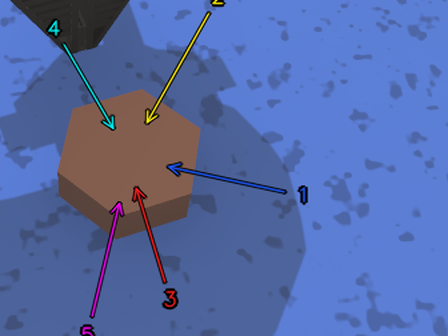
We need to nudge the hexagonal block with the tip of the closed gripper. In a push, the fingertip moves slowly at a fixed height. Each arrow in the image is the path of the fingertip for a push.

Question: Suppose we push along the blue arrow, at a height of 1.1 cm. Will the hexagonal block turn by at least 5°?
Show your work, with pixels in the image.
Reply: The push goes from (284, 192) to (169, 166).
In the image, it goes mostly left.
The center of mass is at (129, 162).
The push's line passes through the center of mass.
Pushing left, through the center of mass, slides it with almost no turn.
Answer: No.
